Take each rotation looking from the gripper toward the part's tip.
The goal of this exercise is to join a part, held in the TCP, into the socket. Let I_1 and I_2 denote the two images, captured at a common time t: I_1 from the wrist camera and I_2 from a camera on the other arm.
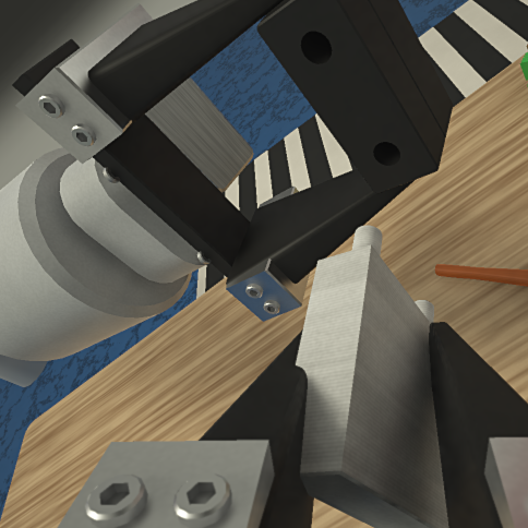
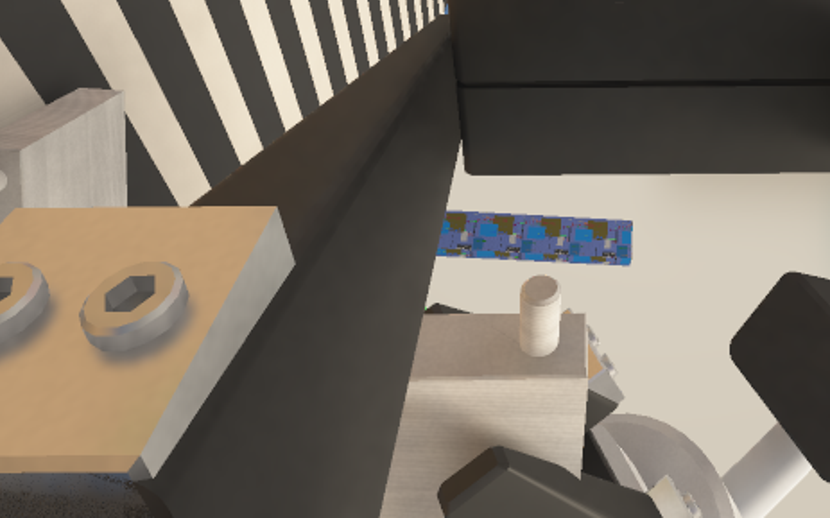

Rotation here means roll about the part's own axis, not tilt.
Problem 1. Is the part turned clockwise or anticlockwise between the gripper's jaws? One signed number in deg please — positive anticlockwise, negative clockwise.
28

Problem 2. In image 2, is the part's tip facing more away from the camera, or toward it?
toward
